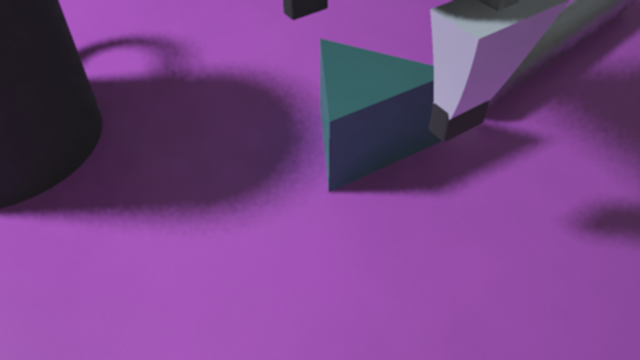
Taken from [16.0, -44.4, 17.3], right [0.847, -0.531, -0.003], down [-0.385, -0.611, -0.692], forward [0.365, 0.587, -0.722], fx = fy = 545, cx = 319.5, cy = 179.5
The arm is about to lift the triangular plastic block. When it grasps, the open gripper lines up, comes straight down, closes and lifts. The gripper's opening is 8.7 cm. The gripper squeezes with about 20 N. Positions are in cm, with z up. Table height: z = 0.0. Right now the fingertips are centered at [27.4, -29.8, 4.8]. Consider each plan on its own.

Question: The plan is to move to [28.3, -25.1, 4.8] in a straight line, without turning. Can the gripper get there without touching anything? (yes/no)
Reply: yes

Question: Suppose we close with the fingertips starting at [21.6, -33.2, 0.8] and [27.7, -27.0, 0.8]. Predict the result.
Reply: A finger hits the triangular plastic block on the way in.

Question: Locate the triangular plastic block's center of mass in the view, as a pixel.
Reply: [365, 111]

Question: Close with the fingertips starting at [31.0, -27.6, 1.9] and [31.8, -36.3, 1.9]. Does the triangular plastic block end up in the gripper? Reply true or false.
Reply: false
